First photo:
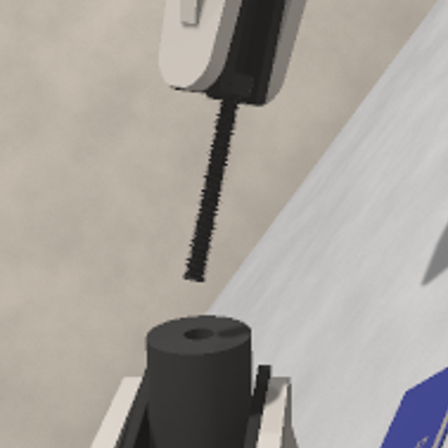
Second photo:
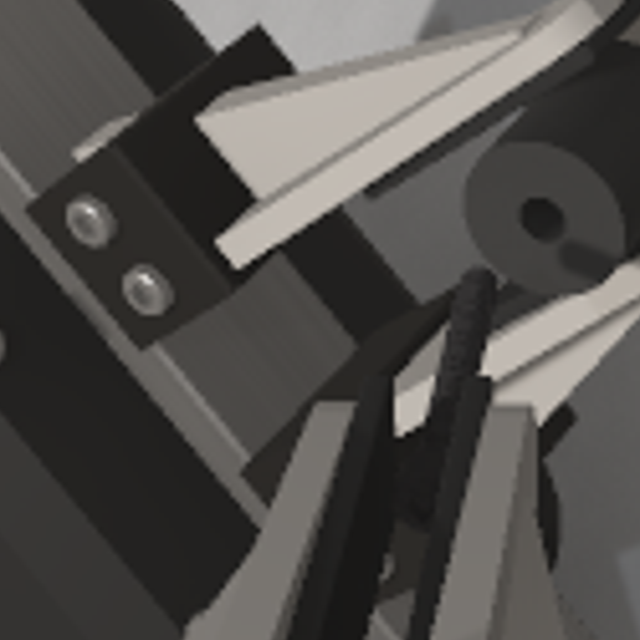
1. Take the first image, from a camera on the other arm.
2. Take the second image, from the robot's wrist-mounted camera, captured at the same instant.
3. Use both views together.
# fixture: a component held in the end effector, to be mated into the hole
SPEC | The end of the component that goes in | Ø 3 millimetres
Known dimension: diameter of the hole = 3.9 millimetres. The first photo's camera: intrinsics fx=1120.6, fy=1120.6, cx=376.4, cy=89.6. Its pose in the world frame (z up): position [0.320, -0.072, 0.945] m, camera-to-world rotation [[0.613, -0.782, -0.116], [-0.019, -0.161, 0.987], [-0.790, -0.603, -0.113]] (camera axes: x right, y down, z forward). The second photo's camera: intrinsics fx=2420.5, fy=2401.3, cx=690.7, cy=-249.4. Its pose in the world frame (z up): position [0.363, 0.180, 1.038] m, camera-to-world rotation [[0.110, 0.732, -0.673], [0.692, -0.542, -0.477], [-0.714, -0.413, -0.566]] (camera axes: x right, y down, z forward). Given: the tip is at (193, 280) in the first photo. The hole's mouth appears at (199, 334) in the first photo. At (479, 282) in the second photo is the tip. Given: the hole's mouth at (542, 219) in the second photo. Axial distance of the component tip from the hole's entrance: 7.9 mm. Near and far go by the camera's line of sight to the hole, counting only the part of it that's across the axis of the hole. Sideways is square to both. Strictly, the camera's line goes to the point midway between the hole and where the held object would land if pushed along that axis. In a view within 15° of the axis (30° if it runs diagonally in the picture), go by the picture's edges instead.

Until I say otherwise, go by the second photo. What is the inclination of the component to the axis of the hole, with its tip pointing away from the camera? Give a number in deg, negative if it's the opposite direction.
12
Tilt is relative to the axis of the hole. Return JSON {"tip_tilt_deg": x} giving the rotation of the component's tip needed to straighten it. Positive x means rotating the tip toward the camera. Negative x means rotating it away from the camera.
{"tip_tilt_deg": 12}
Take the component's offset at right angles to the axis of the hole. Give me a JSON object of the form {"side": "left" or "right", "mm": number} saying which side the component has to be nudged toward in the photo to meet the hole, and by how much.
{"side": "right", "mm": 0.7}
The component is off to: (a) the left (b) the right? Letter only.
a
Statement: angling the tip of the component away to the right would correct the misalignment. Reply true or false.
true
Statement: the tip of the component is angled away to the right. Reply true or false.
false
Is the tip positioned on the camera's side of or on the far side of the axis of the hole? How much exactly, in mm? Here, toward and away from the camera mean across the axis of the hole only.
Far side, 1.9 mm
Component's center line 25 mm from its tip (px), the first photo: (233, 84)
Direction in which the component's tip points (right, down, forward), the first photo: [-0.19, 0.98, -0.10]
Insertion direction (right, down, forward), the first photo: [0.00, 0.99, 0.16]
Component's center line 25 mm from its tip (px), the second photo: (430, 490)
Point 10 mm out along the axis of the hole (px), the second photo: (486, 288)
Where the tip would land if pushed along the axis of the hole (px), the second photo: (523, 229)
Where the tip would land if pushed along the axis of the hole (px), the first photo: (195, 339)
